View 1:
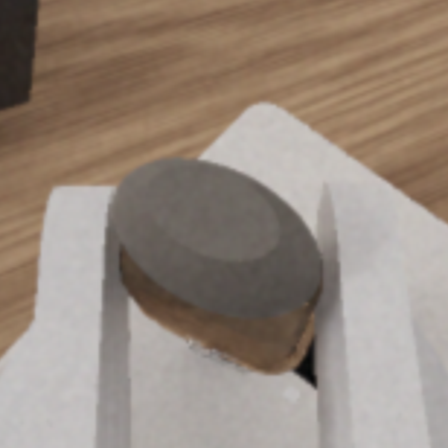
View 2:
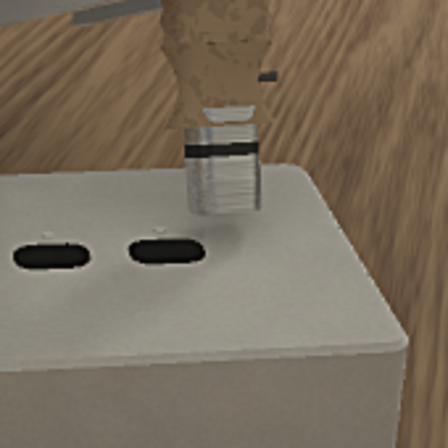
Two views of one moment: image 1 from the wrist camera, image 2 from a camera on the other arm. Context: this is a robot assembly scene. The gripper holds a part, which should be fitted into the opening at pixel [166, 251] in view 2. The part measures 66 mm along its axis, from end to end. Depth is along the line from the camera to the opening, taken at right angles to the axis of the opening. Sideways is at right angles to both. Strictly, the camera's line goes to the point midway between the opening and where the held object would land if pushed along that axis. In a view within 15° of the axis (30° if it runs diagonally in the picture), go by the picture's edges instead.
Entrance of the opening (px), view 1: [320, 357]
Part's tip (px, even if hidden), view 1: [229, 332]
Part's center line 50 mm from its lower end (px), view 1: [219, 258]
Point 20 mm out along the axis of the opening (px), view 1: [369, 284]
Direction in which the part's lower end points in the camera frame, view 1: [0.03, 0.21, 0.98]
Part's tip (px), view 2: [225, 211]
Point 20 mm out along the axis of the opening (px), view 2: [170, 138]
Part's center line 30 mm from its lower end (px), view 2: [215, 32]
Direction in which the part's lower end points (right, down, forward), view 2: [0.06, 1.00, 0.03]
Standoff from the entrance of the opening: 3.3 mm
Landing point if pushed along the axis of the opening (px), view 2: [224, 228]
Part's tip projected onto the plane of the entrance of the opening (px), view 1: [224, 343]
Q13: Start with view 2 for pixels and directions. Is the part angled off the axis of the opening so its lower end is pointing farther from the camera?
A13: No
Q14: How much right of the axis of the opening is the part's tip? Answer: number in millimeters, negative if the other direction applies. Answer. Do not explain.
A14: 9.3
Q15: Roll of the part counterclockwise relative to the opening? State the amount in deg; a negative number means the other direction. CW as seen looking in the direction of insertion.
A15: 13
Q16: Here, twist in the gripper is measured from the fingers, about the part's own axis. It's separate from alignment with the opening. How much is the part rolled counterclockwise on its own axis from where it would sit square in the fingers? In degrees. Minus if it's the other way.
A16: -26
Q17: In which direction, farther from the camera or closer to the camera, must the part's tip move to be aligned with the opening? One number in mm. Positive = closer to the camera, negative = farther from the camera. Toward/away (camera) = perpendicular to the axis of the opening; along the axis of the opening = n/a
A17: 9.0
